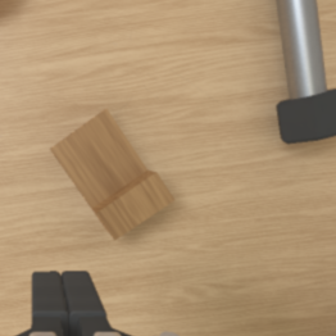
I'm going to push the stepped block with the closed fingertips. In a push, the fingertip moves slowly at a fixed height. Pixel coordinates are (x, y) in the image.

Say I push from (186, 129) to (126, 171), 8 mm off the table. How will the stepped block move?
It slides along with almost no turn.

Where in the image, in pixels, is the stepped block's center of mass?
(114, 182)
